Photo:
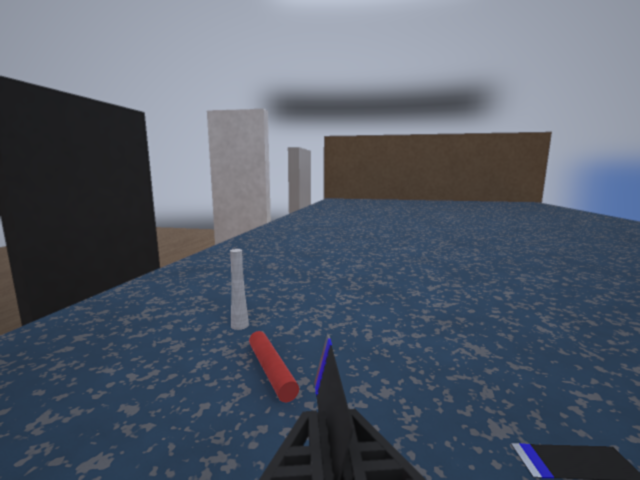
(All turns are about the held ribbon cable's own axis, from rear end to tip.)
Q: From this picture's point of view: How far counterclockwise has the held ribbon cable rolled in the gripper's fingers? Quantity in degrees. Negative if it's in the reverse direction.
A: -14.6
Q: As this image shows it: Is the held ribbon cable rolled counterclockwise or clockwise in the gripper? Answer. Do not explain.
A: Clockwise
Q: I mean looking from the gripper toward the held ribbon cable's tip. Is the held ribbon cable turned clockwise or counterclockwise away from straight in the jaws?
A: Clockwise
